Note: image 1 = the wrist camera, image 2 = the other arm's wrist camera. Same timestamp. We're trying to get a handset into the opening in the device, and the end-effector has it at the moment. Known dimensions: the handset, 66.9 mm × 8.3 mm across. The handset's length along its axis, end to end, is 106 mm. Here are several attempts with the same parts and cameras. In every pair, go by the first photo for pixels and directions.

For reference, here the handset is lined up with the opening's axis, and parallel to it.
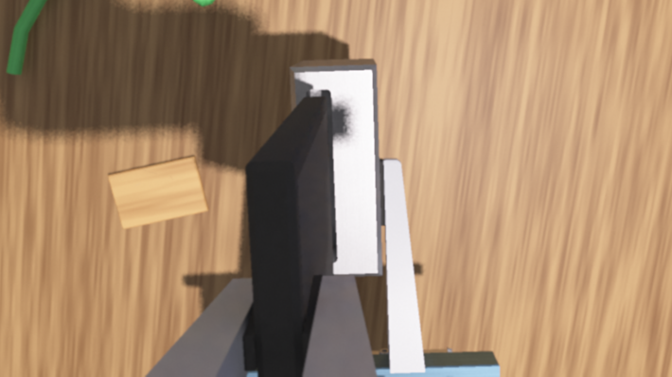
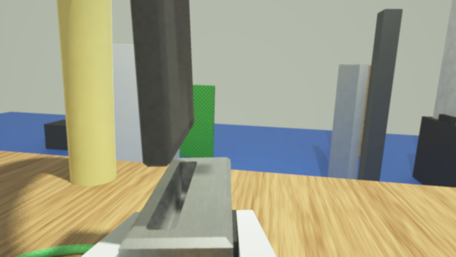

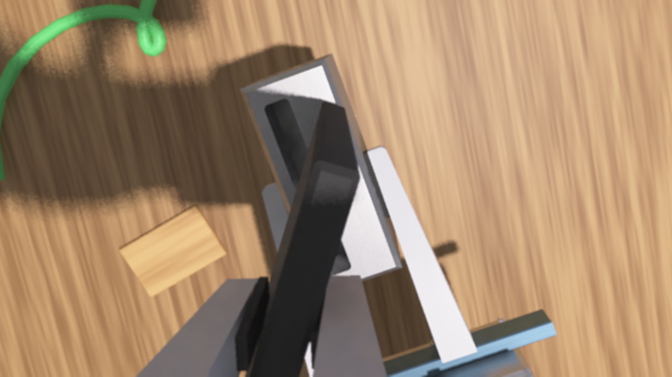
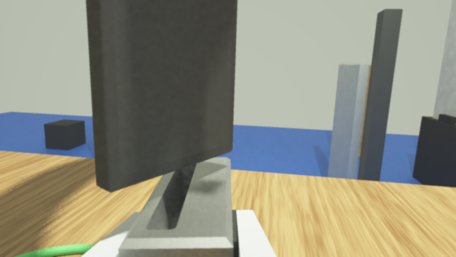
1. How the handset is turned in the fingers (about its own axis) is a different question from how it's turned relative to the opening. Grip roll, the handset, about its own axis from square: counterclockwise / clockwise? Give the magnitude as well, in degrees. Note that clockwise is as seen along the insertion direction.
clockwise, 19°
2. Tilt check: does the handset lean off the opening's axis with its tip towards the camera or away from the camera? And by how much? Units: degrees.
away, 2°
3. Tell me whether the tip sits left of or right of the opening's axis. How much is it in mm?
0 mm
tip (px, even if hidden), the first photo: [307, 195]
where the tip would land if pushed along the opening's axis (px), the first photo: [309, 189]

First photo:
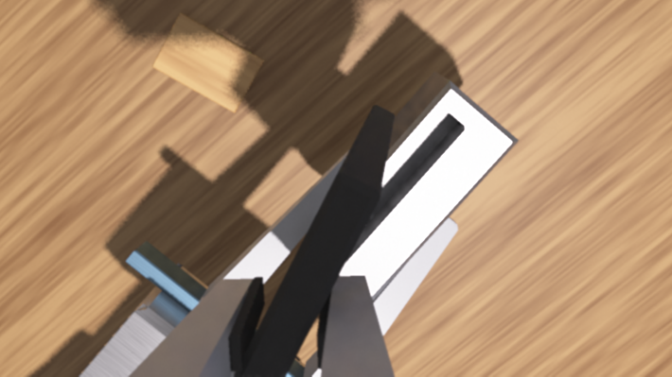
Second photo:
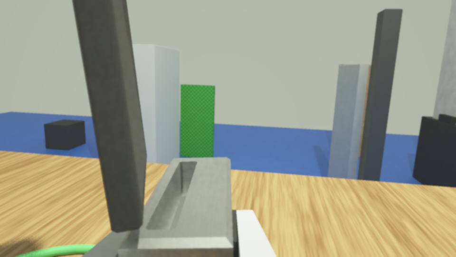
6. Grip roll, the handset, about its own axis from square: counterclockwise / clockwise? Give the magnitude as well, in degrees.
clockwise, 29°
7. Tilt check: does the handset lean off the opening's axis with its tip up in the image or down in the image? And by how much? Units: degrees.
0°
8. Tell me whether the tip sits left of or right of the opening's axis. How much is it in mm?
left, 18 mm
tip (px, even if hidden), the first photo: [341, 193]
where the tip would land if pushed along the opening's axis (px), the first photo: [342, 189]
